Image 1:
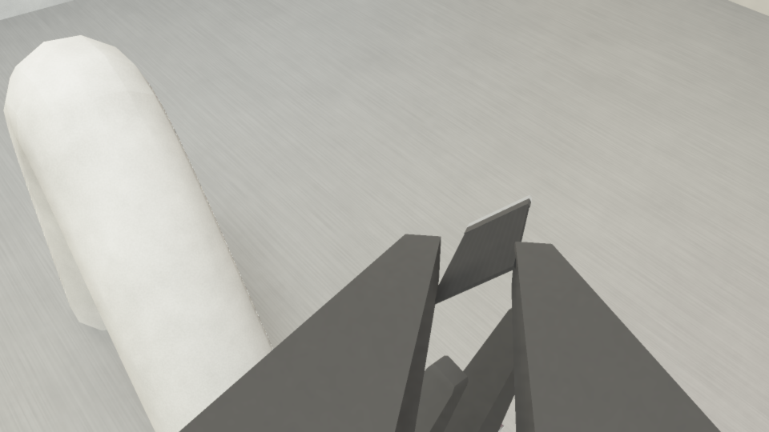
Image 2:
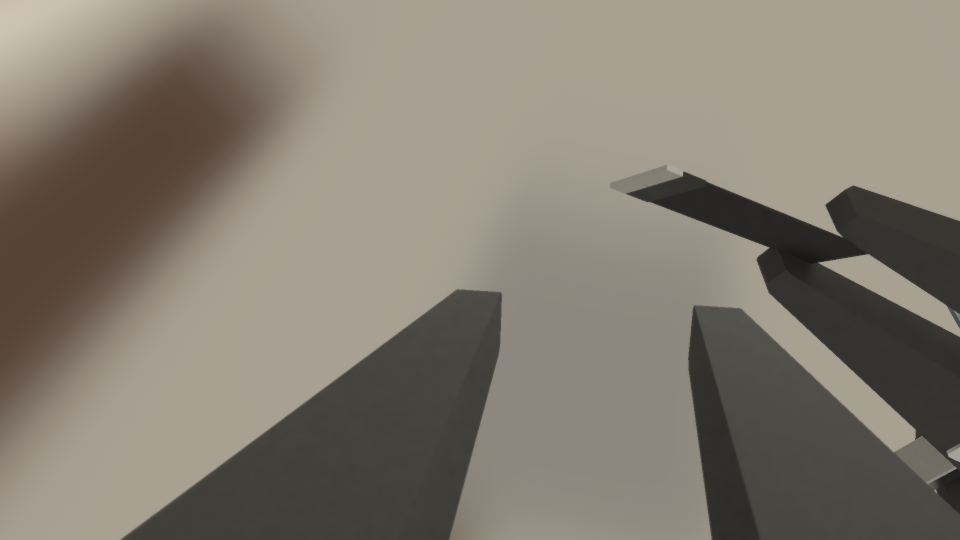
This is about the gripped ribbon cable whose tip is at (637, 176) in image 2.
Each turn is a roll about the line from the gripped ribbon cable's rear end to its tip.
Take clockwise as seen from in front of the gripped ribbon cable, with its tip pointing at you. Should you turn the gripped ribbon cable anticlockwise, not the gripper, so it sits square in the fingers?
yes

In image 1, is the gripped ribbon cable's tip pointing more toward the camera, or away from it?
away

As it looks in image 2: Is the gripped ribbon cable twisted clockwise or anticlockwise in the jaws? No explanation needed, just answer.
clockwise

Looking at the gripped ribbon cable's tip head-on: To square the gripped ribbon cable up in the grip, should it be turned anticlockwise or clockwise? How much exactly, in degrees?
anticlockwise, 31°

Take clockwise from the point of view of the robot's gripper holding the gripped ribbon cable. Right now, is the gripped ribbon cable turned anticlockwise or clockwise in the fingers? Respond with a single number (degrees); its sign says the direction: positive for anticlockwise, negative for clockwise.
+31
